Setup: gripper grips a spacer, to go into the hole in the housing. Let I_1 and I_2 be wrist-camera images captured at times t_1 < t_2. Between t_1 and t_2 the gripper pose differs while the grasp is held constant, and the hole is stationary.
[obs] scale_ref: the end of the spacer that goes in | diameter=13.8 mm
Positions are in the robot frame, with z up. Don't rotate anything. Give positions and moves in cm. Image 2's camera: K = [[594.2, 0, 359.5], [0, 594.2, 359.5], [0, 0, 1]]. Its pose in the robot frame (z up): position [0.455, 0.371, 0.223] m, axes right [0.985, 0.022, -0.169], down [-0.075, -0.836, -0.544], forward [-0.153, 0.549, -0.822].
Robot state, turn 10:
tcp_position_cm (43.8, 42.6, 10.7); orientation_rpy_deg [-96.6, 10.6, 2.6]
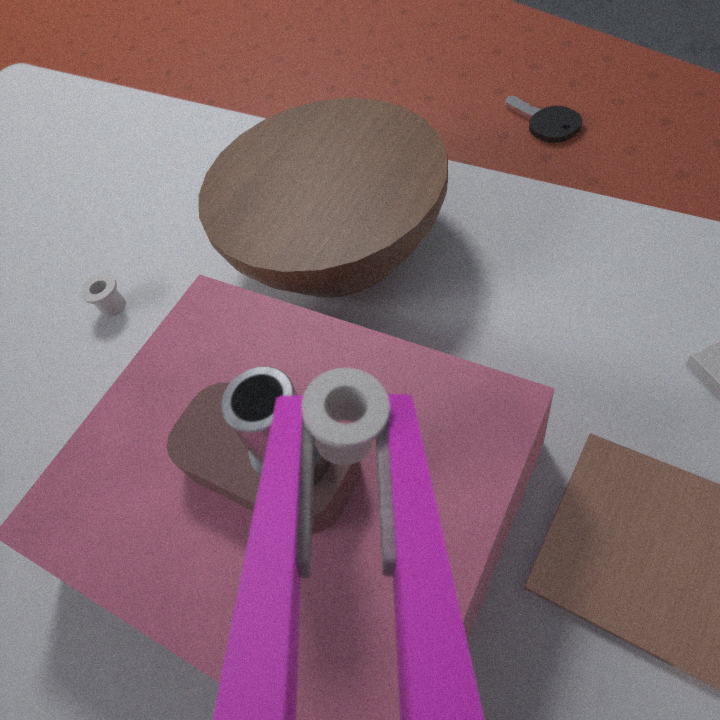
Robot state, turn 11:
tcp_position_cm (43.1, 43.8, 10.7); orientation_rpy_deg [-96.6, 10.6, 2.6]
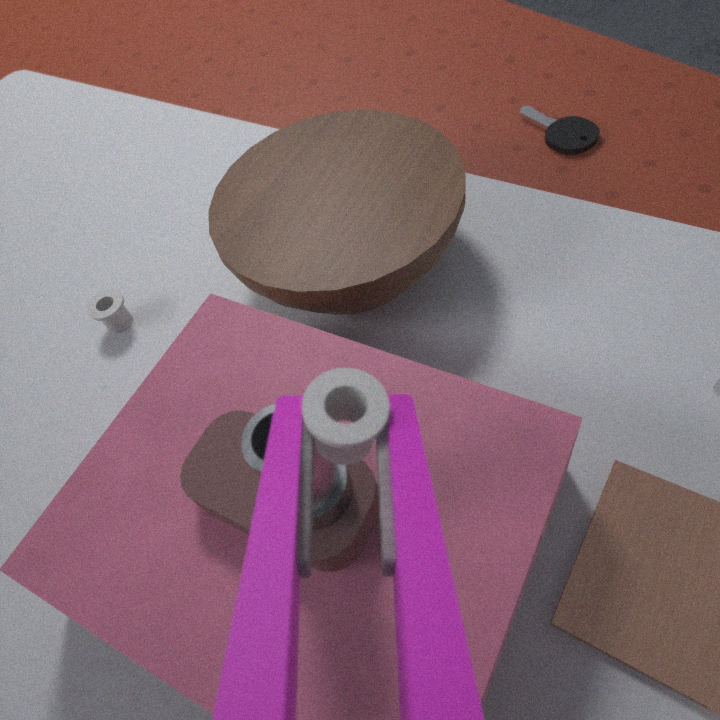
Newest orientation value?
[-96.6, 10.6, 2.6]
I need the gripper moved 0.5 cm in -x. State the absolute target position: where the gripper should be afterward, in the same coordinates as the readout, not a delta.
(42.6, 43.8, 10.7)
